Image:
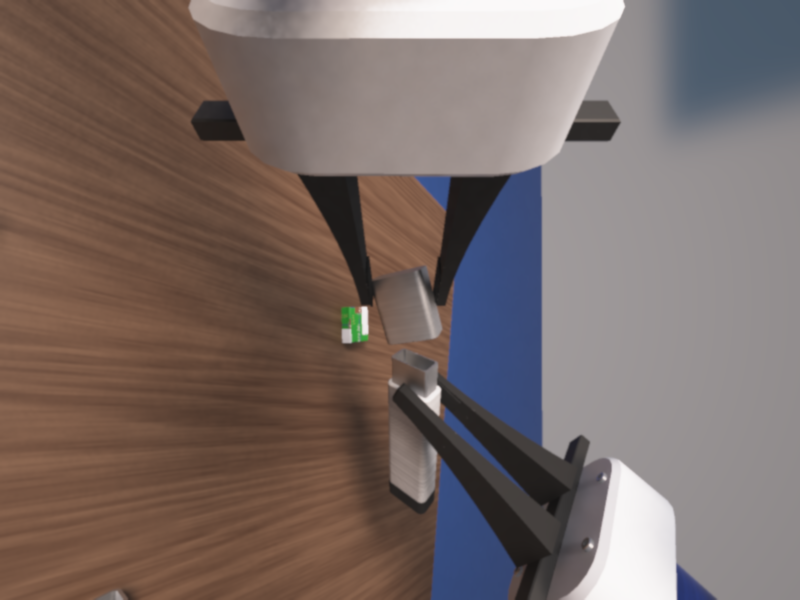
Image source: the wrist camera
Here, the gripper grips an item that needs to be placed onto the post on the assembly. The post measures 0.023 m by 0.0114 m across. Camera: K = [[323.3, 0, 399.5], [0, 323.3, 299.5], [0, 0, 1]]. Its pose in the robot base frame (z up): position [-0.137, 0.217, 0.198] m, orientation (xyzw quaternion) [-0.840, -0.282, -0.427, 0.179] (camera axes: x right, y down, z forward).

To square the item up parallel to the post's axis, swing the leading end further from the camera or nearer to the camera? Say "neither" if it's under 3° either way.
Further
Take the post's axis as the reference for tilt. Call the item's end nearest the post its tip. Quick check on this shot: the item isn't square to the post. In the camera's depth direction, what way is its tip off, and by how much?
Toward the camera, 11°
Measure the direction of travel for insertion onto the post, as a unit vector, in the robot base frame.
[0.82, -0.51, -0.28]
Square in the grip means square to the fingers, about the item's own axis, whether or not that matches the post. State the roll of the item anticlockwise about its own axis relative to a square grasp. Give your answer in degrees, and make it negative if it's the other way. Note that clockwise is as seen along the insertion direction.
-19
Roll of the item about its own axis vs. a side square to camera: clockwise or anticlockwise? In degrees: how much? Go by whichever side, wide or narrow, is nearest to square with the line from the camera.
21° clockwise
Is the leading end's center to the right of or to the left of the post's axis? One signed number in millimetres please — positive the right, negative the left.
0.0
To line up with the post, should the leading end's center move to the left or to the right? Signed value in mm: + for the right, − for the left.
0.0
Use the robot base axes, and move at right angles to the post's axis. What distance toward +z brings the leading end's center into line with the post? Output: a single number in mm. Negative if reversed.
-0.2
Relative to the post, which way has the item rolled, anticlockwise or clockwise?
Anticlockwise
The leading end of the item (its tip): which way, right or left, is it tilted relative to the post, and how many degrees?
Right, 16°
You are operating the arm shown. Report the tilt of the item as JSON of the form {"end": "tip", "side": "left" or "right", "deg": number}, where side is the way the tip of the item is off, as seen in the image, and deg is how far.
{"end": "tip", "side": "right", "deg": 16}
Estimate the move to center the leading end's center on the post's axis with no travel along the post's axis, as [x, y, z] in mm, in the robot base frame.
[0.1, 0.3, -0.2]
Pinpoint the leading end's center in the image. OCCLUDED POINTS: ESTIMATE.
(415, 336)
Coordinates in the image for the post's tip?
(414, 359)
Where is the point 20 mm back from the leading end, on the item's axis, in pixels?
(404, 298)
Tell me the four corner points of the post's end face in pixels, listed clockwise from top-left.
(390, 356), (403, 347), (439, 362), (426, 373)
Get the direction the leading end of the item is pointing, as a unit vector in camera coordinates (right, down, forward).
[0.26, 0.95, 0.19]
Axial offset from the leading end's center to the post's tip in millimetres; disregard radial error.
13.8 mm
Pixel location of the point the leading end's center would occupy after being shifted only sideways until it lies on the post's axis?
(415, 336)
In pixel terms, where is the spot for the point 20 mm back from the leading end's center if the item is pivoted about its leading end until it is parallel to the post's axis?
(415, 299)
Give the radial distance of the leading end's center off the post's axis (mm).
0.3
